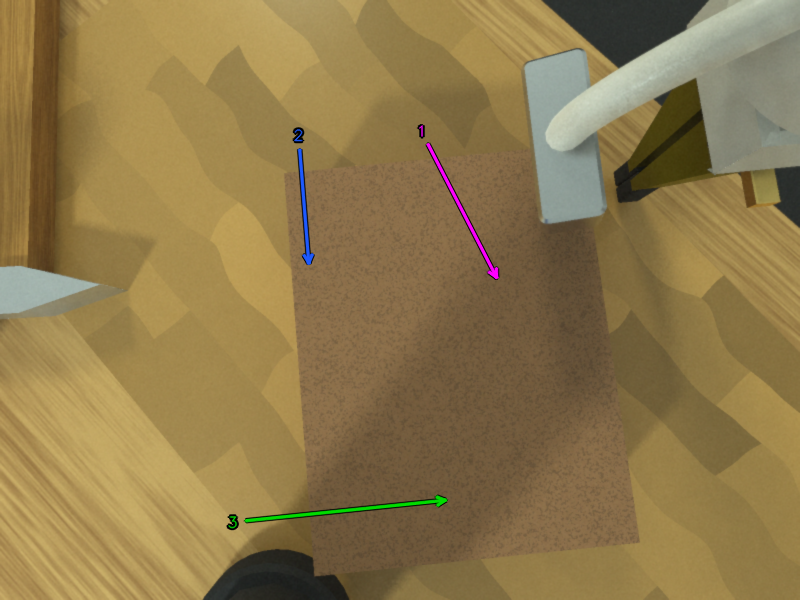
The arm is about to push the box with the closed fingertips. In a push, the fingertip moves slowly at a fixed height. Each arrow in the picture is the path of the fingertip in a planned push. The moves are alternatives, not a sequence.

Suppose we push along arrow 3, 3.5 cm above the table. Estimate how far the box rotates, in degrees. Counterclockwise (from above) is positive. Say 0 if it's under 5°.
25

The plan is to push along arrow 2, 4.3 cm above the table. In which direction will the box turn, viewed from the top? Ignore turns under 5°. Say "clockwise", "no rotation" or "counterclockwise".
counterclockwise
